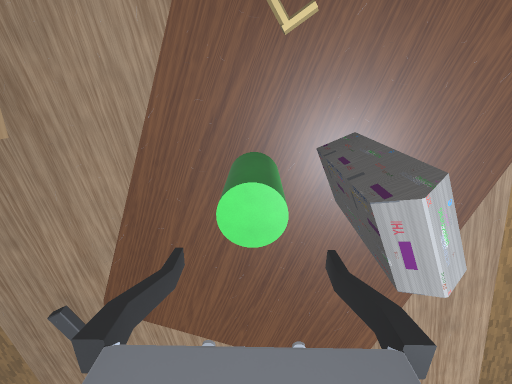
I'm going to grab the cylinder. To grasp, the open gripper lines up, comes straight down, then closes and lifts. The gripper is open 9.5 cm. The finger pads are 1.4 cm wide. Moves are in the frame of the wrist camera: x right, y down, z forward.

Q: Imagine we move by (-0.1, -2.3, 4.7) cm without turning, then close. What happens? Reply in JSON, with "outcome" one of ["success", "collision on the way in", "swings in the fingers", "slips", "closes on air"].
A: {"outcome": "success"}

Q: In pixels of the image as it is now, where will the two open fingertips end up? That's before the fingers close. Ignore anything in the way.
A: (197, 215) and (310, 217)

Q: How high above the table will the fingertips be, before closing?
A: 7.7 cm

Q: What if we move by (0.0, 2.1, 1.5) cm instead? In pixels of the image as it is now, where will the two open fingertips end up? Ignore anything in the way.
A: (189, 279) and (320, 282)

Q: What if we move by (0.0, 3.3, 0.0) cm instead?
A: (184, 306) and (326, 308)

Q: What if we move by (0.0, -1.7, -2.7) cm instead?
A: (171, 238) and (339, 241)
